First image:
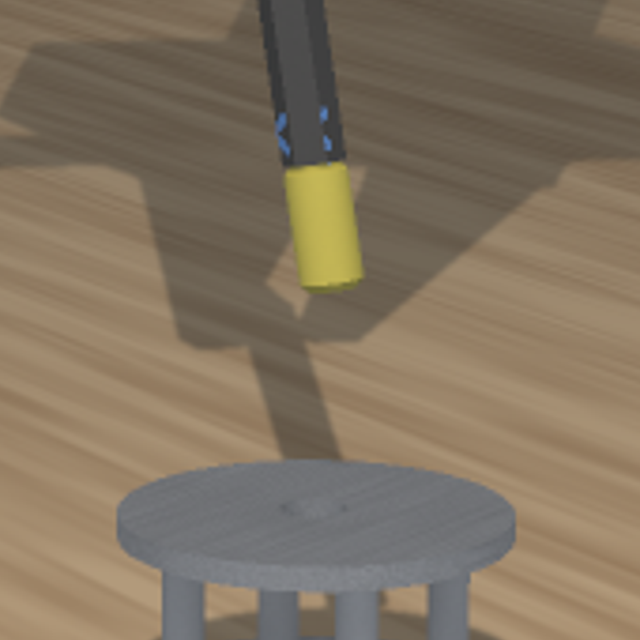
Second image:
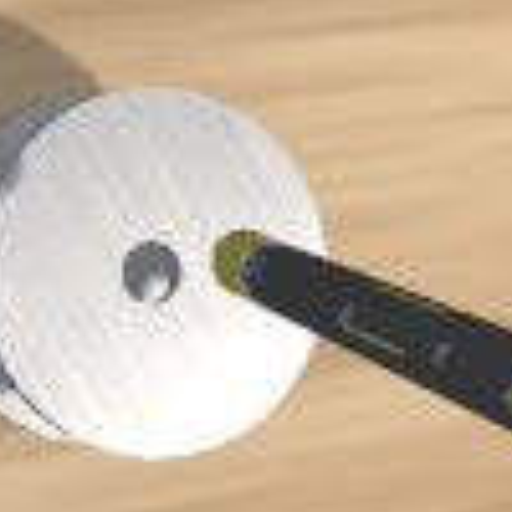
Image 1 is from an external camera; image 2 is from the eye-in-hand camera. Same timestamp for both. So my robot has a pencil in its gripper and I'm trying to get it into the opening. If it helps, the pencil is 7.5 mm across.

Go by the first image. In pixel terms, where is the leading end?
(333, 290)
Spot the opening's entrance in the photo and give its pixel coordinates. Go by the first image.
(313, 508)
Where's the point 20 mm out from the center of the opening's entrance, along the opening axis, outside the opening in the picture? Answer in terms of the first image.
(314, 342)
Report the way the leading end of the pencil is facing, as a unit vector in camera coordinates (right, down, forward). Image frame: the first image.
[0.13, 0.98, 0.17]
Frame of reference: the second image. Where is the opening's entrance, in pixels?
(151, 273)
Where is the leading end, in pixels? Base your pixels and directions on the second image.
(240, 260)
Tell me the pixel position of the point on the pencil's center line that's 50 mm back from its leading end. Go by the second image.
(364, 314)
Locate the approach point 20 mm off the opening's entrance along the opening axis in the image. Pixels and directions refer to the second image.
(214, 276)
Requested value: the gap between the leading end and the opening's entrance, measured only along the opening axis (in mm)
26 mm
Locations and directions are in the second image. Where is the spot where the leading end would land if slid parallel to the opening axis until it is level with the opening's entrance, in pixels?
(156, 257)
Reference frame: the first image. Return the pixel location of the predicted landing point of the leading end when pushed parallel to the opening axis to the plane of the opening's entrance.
(330, 507)
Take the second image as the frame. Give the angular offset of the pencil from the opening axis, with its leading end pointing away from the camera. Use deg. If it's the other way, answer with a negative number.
10
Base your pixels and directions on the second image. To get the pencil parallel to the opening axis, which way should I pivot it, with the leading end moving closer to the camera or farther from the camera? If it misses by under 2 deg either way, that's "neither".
Closer
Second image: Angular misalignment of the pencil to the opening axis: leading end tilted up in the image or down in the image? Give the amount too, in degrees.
Up, 6 deg
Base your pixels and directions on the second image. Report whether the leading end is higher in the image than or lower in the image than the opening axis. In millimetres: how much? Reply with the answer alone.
Higher, 2 mm
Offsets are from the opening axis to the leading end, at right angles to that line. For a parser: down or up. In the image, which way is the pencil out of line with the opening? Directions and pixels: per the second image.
up
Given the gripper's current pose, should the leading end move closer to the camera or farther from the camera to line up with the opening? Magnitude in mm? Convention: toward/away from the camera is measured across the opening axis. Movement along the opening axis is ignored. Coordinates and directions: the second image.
Closer, 1 mm
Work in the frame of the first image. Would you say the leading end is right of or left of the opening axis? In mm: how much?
Right, 2 mm
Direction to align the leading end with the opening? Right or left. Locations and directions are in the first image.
Left
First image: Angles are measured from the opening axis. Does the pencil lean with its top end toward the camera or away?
away
